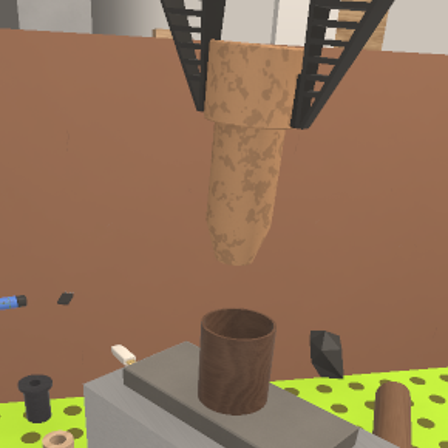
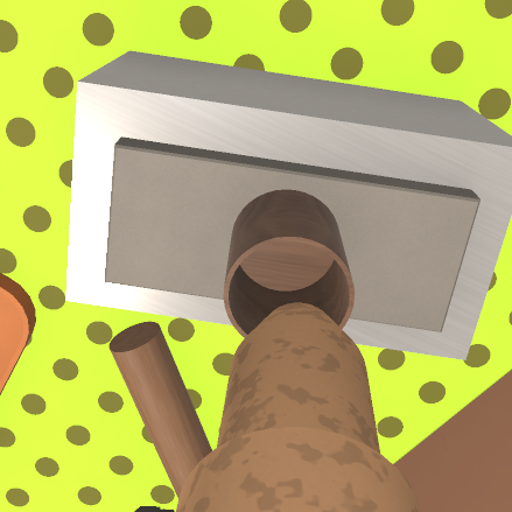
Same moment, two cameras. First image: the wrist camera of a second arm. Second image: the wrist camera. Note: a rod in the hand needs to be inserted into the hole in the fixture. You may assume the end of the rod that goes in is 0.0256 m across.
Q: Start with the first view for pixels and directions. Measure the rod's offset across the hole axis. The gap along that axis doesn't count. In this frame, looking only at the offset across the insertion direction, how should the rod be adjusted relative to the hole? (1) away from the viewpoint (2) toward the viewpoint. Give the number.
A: 1
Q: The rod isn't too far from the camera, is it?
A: No, it isn't.
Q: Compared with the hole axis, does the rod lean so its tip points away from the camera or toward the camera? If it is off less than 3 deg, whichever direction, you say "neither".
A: neither
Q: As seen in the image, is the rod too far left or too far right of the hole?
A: Too far left
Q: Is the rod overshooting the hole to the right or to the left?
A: left
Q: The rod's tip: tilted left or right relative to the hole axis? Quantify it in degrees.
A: left, 2.2 deg
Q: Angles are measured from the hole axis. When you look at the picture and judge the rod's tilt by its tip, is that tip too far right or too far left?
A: The tip is too far left.
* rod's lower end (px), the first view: (234, 258)
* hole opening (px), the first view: (238, 323)
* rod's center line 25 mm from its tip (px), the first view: (241, 196)
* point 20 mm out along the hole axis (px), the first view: (242, 280)
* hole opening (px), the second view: (288, 297)
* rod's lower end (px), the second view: (298, 335)
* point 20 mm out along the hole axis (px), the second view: (291, 337)
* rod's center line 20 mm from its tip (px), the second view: (297, 391)
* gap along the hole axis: 31.1 mm
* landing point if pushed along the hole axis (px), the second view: (293, 272)
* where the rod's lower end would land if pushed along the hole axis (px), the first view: (228, 327)
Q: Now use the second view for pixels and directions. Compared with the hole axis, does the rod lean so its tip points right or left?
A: right
